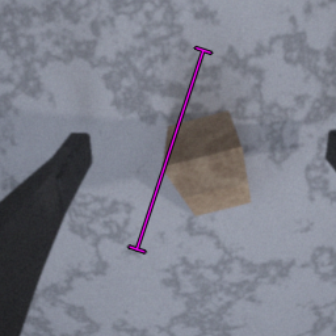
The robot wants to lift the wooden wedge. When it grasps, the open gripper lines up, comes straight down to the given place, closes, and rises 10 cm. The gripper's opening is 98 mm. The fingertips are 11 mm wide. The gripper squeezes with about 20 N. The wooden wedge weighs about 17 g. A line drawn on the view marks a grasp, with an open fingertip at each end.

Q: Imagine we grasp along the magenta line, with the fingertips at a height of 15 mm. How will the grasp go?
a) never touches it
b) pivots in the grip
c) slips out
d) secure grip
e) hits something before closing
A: c
